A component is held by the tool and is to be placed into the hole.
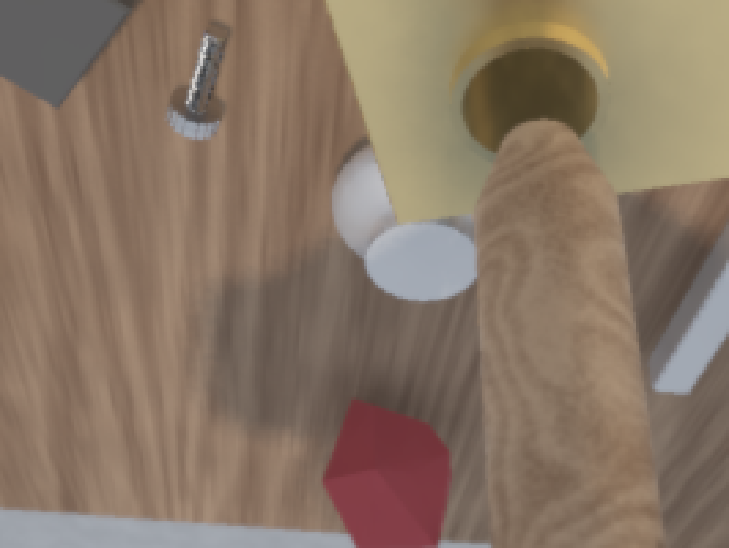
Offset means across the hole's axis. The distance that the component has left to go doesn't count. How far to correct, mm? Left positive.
1 mm

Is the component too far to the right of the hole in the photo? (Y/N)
Y

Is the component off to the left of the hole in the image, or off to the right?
It's off to the right.

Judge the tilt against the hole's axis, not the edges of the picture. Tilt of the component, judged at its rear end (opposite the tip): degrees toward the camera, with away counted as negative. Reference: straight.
-5°

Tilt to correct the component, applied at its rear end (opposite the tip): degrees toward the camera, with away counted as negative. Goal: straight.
5°

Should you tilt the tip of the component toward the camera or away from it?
away
